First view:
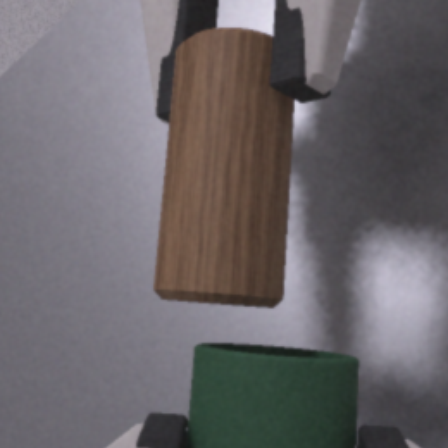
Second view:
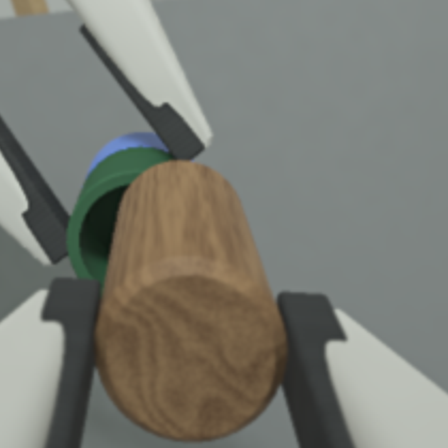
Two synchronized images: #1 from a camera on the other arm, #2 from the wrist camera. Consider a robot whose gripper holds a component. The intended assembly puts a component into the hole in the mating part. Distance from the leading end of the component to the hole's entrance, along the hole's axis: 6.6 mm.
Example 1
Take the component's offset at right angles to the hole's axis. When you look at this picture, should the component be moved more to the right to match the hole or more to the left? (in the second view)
left
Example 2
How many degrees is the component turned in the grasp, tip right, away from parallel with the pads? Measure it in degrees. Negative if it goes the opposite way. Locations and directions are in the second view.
0
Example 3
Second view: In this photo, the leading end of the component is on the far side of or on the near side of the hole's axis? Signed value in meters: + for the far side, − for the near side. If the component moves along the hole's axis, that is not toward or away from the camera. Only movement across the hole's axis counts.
-0.0066
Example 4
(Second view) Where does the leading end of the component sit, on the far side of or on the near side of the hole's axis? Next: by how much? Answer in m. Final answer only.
0.0066 m to the near side
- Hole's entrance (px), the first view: (275, 350)
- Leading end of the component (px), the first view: (217, 303)
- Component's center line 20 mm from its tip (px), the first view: (226, 182)
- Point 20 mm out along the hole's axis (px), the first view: (283, 226)
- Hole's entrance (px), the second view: (138, 242)
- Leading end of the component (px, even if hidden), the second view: (180, 220)
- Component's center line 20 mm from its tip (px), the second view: (184, 268)
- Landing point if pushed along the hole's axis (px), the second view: (180, 207)
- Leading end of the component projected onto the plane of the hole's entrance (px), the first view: (214, 345)
